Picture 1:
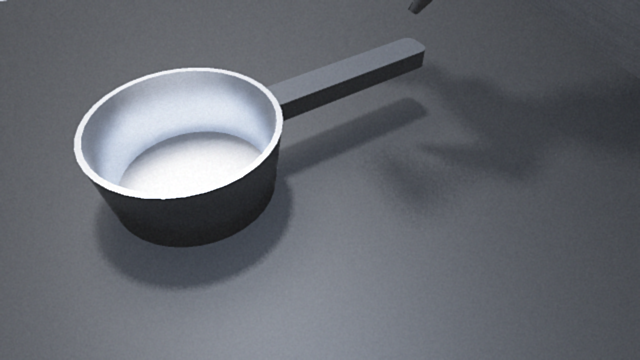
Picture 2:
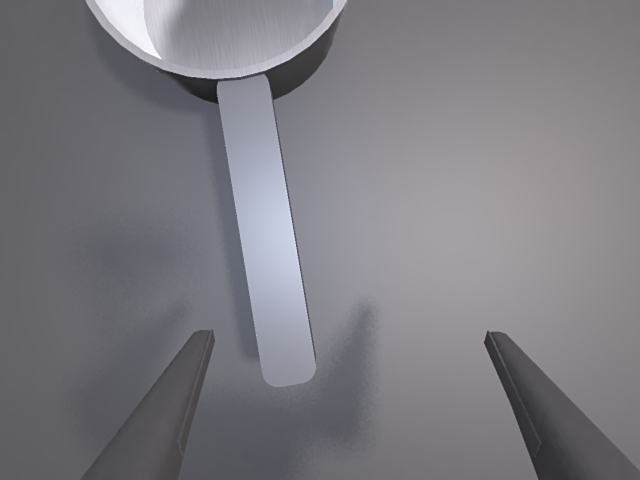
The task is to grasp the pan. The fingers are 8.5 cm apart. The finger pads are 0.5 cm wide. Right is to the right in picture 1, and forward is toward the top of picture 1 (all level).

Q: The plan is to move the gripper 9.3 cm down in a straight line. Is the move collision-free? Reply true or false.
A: false
